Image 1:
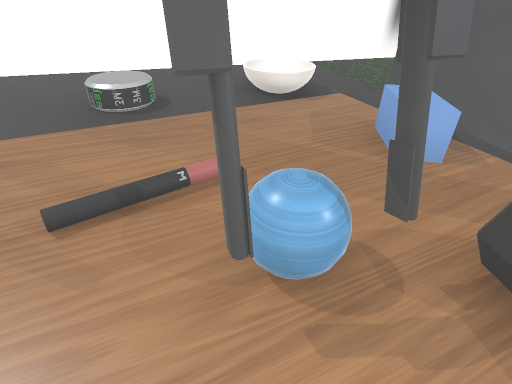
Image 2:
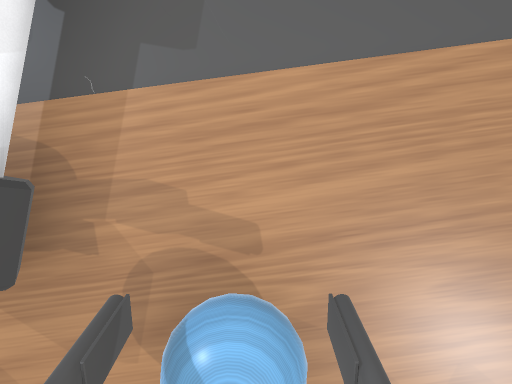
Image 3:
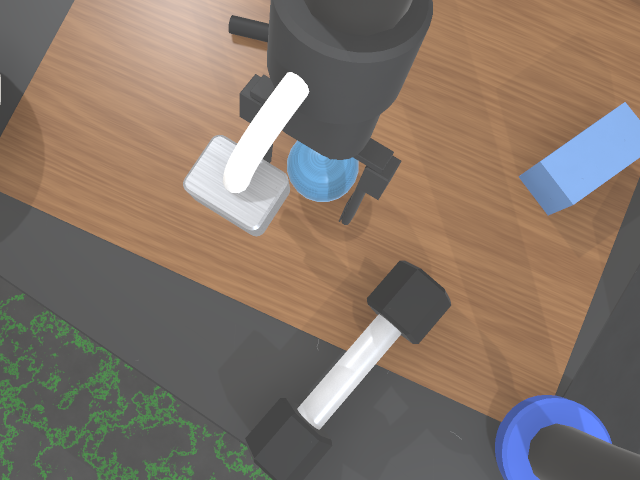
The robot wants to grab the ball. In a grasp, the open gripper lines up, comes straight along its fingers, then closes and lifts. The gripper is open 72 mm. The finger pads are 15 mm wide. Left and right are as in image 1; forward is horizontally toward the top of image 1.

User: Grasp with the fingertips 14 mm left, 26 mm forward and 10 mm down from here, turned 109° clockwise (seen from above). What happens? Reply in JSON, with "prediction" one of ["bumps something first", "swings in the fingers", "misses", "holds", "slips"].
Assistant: {"prediction": "holds"}
